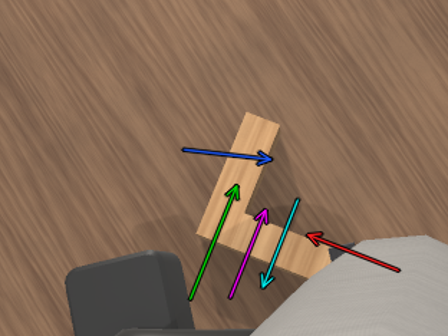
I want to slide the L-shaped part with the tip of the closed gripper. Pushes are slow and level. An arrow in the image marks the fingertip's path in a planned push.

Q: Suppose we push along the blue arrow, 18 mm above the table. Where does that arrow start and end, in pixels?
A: From [183, 149] to [270, 159]

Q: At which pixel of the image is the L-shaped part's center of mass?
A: [264, 215]

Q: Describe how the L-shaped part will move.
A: It slides, and turns clockwise by about 25° (seen from above).
